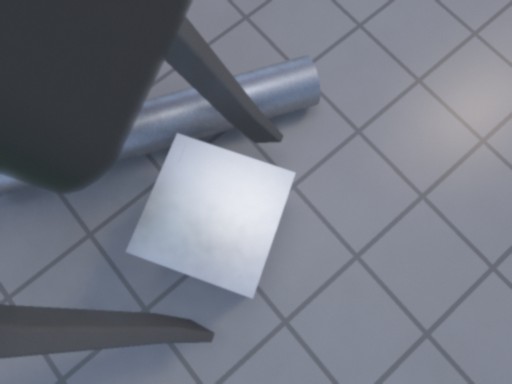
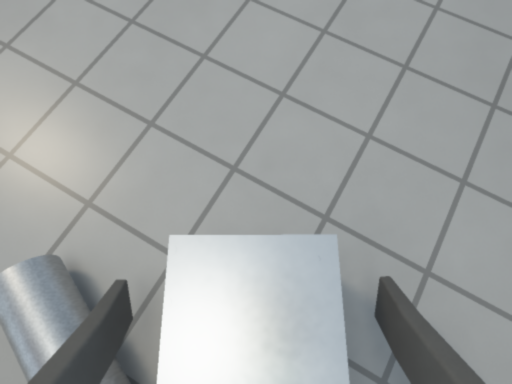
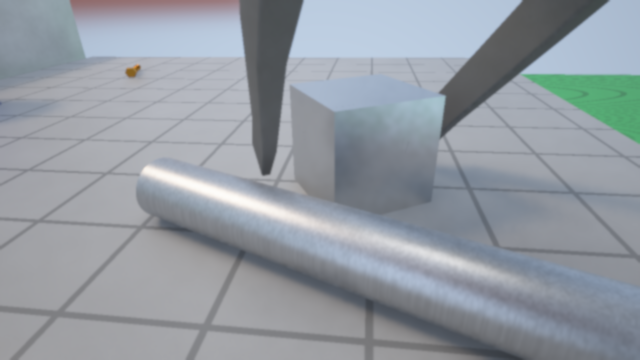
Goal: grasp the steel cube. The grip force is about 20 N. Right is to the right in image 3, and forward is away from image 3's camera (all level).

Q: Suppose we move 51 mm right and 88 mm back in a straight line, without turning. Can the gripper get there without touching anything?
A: No
